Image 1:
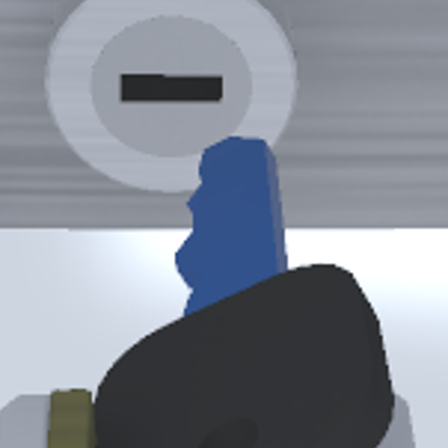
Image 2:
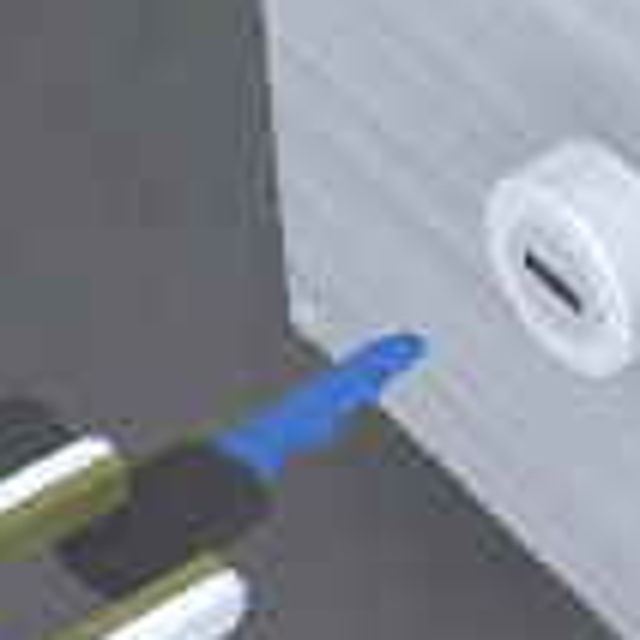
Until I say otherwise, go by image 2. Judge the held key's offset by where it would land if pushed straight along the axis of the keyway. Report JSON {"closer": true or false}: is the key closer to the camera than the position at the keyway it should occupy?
{"closer": false}
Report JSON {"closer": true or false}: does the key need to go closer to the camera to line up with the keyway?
{"closer": true}
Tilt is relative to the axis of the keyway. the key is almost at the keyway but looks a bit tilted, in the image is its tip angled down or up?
its tip is angled up.
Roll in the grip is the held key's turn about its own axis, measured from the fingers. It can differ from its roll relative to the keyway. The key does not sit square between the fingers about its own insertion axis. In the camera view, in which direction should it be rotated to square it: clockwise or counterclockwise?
Clockwise
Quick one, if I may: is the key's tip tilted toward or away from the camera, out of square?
Toward
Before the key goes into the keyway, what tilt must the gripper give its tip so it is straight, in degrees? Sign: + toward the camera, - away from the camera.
-3°
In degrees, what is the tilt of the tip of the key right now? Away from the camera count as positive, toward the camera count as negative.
-3°
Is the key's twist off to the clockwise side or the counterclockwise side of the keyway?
counterclockwise
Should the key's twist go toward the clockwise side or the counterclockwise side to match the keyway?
clockwise
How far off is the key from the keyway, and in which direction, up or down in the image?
2.2 mm up
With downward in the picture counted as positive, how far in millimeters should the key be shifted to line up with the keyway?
+2.2 mm
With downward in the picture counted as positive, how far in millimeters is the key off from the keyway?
-2.2 mm
